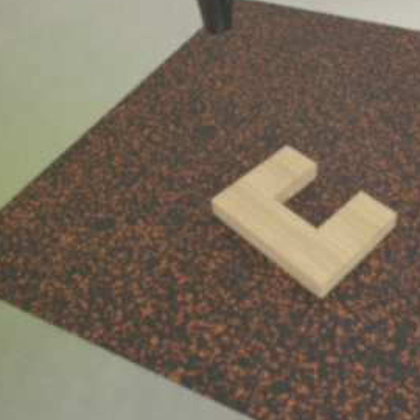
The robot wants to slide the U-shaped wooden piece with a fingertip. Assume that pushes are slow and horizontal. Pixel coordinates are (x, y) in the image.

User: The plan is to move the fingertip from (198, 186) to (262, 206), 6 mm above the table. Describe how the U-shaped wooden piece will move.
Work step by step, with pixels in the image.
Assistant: In the image, it goes mostly right.
The center of mass is at (297, 217).
The push's line passes through the center of mass.
Pushing right, through the center of mass, slides it with almost no turn.
Answer: It slides along with almost no turn.
